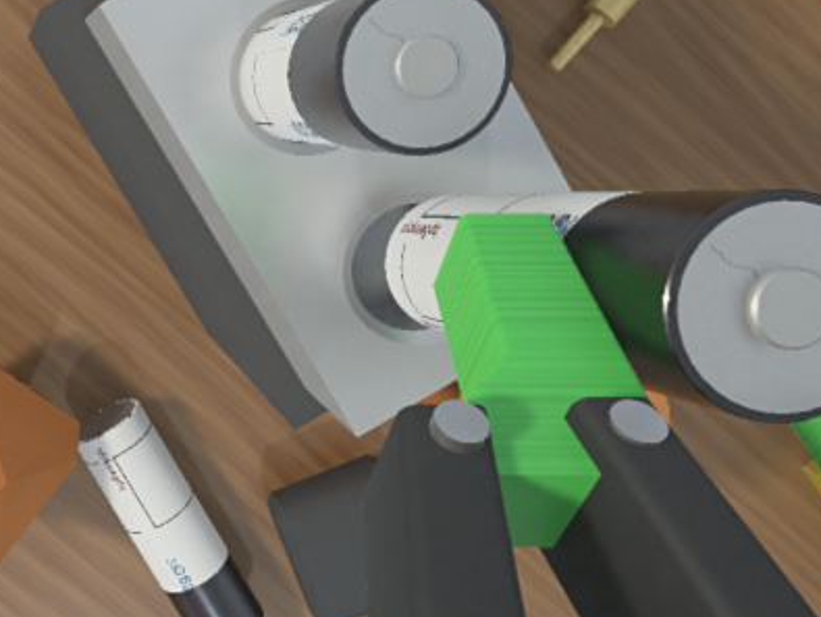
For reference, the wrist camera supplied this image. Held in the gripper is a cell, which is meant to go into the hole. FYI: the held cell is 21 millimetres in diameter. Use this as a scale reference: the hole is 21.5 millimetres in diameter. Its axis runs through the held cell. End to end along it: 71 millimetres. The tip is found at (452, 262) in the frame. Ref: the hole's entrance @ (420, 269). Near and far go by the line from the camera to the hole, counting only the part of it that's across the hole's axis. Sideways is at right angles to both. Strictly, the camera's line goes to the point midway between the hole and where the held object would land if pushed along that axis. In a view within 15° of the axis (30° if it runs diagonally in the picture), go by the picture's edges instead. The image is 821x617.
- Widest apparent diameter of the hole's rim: 133 px
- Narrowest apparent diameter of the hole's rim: 126 px
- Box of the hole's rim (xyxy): [355, 204, 485, 333]
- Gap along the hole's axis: 10.8 mm
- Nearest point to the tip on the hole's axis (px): (448, 280)
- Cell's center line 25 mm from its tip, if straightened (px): (533, 291)
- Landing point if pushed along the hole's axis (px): (425, 253)
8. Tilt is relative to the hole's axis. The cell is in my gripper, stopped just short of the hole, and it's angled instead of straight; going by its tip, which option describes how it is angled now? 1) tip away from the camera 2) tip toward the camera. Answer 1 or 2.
1
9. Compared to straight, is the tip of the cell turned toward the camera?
No
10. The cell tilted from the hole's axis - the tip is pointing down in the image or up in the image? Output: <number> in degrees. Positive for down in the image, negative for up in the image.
5
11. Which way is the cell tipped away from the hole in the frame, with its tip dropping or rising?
dropping
